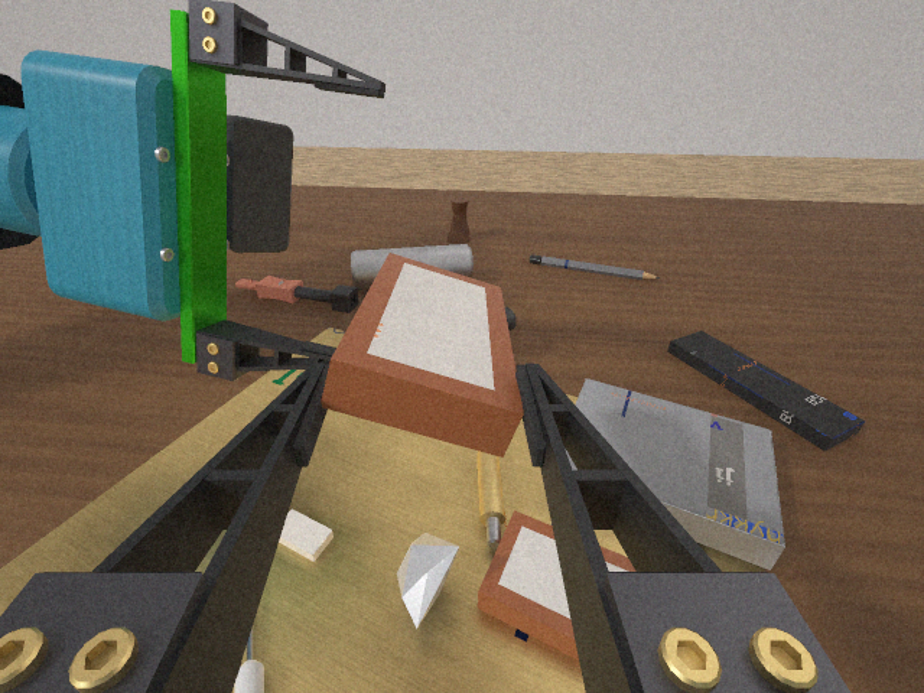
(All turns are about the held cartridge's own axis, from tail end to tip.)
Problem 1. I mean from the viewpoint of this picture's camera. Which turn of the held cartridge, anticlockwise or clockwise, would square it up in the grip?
Anticlockwise
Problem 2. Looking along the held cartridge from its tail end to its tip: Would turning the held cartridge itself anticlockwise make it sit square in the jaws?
Yes
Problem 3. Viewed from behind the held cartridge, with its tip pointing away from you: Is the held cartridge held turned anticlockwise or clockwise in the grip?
Clockwise
